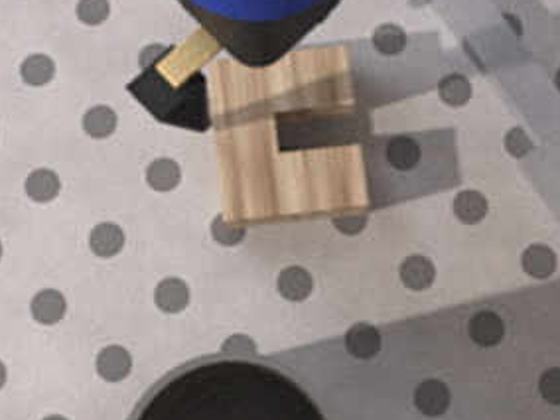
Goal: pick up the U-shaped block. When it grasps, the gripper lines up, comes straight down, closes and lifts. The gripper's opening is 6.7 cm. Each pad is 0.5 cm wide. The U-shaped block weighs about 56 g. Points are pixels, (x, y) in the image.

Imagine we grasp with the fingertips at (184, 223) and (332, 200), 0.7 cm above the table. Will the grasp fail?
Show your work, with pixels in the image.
Way in: a finger hits the U-shaped block at (336, 188).
Answer: Yes
